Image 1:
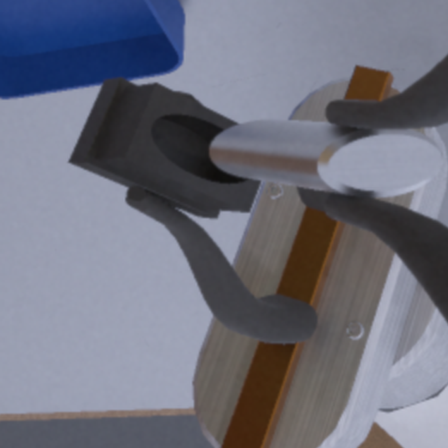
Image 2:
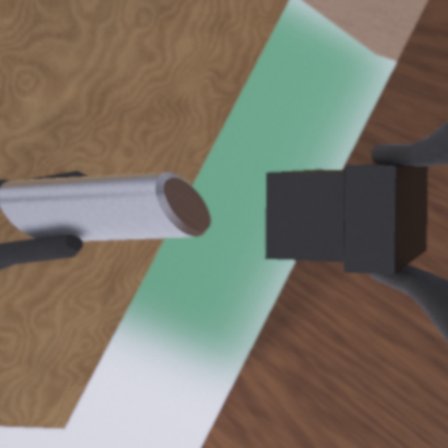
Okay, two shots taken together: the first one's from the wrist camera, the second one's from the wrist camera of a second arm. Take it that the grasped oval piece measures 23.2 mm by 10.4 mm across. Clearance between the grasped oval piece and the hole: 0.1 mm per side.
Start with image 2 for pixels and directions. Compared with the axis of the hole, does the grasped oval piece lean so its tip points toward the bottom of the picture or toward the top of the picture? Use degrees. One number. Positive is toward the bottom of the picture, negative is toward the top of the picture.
-4
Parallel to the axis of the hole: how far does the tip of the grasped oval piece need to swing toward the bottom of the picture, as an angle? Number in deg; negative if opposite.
4
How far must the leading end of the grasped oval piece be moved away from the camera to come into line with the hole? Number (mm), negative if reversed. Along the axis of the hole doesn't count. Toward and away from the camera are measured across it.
1
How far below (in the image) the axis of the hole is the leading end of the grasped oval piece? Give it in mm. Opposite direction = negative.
0
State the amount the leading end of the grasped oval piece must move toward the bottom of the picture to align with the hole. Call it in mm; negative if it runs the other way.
0
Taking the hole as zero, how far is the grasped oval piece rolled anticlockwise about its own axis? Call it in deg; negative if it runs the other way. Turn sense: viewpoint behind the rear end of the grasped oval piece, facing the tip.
25
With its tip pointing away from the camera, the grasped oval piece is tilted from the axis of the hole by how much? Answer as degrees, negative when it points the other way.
1
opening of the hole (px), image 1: (204, 149)
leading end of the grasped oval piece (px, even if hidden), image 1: (266, 148)
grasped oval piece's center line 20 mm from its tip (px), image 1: (330, 155)
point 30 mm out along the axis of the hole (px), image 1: (287, 148)
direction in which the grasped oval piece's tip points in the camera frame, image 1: [-0.62, -0.01, 0.78]
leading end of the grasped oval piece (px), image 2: (188, 205)
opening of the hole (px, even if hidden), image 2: (293, 209)
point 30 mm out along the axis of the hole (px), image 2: (152, 206)
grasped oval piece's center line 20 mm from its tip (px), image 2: (97, 209)
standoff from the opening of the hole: 22 mm
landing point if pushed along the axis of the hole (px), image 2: (292, 208)
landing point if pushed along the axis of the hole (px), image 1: (208, 149)
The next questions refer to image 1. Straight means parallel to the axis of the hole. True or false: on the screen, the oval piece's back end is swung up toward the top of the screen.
False
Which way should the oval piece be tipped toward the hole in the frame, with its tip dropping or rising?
dropping
